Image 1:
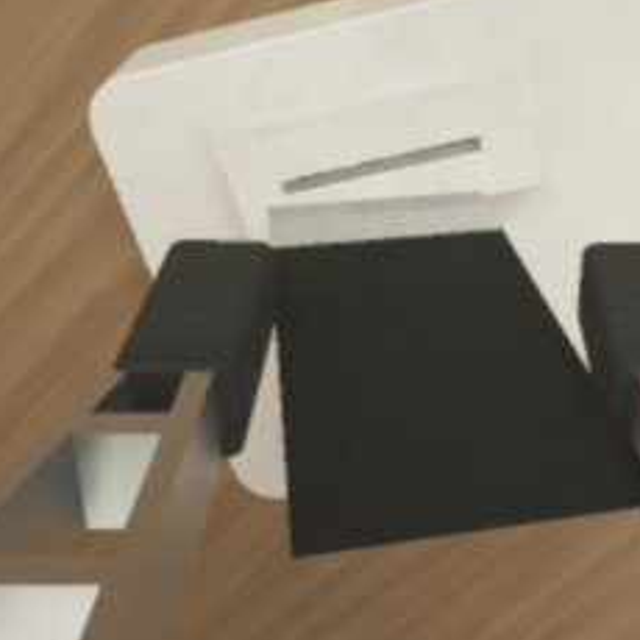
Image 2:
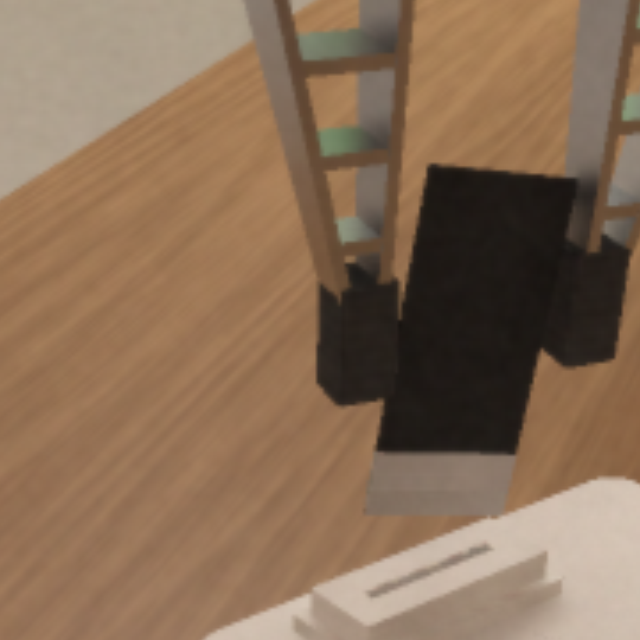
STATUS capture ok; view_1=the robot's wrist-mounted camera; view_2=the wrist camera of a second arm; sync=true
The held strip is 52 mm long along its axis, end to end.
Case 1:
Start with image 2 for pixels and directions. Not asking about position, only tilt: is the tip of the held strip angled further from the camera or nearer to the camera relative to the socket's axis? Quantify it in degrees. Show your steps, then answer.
If it were straight, the held strip would be seen about 61° from end-on
It's seen about 70° from end-on
Its back end leans 70 - 61 = 9° further from the camera, so its tip points nearer to the camera
Final answer: 9 degrees nearer

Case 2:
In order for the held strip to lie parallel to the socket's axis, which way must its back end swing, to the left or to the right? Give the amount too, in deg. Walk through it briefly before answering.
Tip at (434, 513)
50 mm back along its center line: (503, 182)
If it were straight, that would be at (450, 190)
The difference has a component of 52.9 px to the right
At about 7.22 px/mm, that's 52.9 / 7.22 = 7.3 mm
Its back end leans asin(7.3 / 50) = 8° that way, so its tip points to the left
Final answer: 8 degrees left

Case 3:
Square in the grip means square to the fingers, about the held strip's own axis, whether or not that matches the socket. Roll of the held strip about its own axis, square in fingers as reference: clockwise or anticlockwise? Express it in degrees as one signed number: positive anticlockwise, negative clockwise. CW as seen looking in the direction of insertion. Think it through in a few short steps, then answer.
Across its tip, its midline runs from (364, 514) to (500, 513)
Square in the fingers, that would run from (364, 513) to (500, 513)
So it's rolled about 0°
Final answer: 0

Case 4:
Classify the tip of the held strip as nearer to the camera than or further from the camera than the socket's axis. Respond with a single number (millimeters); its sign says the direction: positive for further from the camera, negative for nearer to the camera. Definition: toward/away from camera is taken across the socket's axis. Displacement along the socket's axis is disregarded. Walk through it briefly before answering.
Image 2: tip at (434, 513), socket at (431, 569)
Image 1: tip at (376, 201), socket at (380, 167)
Let g be the gap along the axis, d the offset away from image 2's camera, and s the offset to the right in image 2
s ≈ -0.1 mm
In image 2 it looks 8.5 mm out along the axis: 0.86 g + 0.51 d = 8.5
In image 1 it looks 3.9 mm out along the axis: 0.43 g - 0.85 d + 0.3 s = 3.9
Solving: g = 9.7 mm, d = 0.3 mm
Final answer: 0.3

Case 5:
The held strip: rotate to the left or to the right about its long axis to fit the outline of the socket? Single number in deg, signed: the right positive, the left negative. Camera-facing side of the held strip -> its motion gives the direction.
15

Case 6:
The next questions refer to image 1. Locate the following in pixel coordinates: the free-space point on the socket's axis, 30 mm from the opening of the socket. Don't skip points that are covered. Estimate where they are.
(361, 305)

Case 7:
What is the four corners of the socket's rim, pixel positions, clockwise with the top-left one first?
(279, 183), (479, 137), (482, 151), (284, 197)

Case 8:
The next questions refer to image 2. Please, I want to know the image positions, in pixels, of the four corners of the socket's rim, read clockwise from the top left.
(365, 592), (487, 542), (495, 547), (373, 597)

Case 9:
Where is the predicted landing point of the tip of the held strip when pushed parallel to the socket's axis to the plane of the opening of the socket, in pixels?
(431, 567)

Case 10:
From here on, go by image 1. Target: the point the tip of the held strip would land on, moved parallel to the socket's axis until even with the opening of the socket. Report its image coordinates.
(381, 165)

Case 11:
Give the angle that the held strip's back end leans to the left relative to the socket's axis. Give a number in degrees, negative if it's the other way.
-11

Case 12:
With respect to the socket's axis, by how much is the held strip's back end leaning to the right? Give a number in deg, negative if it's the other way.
11
